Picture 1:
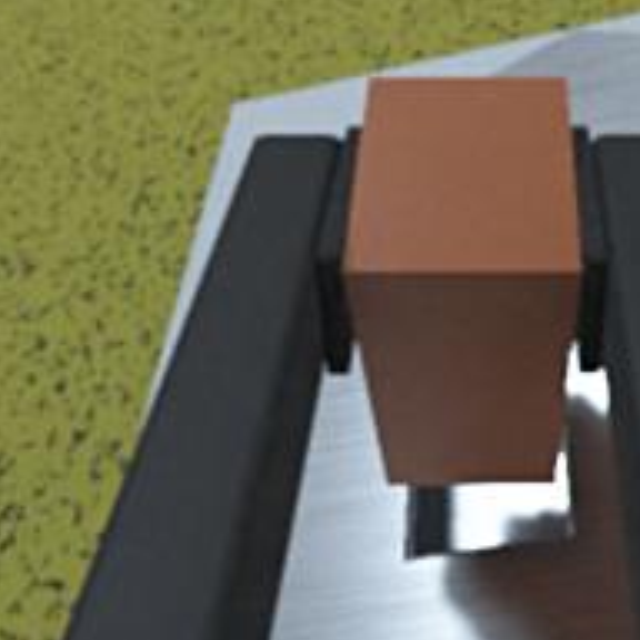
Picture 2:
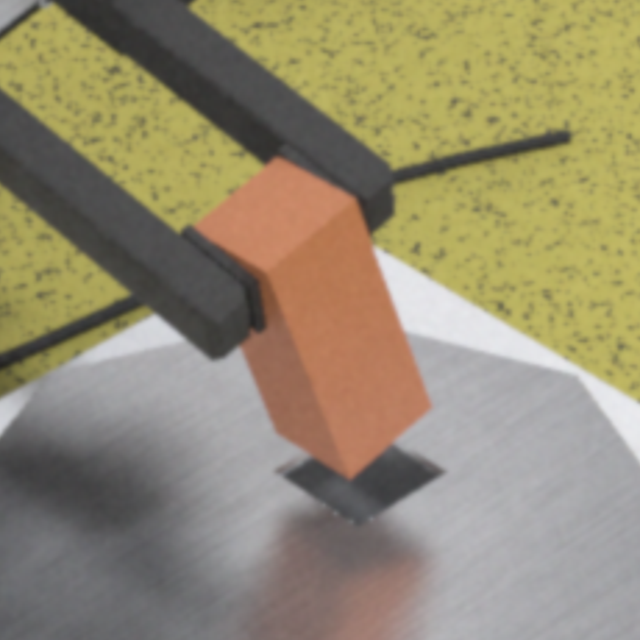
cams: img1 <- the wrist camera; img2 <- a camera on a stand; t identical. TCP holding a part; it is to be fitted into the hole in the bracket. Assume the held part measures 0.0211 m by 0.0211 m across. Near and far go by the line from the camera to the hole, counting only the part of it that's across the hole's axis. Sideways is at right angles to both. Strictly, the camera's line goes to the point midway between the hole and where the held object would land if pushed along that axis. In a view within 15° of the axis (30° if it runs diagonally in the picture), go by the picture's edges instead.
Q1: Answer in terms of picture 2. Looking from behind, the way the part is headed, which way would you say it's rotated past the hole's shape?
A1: Clockwise.

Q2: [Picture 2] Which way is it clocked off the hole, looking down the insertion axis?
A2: Clockwise

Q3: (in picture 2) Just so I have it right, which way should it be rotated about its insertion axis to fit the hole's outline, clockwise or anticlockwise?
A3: Anticlockwise

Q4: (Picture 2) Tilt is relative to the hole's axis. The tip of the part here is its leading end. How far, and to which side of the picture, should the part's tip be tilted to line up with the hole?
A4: 15.1° to the left

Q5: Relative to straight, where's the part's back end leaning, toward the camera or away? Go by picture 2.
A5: It's leaning toward the camera.

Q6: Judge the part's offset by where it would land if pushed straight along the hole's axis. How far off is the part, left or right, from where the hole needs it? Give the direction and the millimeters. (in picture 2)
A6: 1.0 mm left

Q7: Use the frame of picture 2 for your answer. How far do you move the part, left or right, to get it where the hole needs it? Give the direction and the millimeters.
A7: 1.0 mm right

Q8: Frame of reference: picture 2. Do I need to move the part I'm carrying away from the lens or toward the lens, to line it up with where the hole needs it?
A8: I need to move it away from the lens.

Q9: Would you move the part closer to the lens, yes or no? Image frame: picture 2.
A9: No
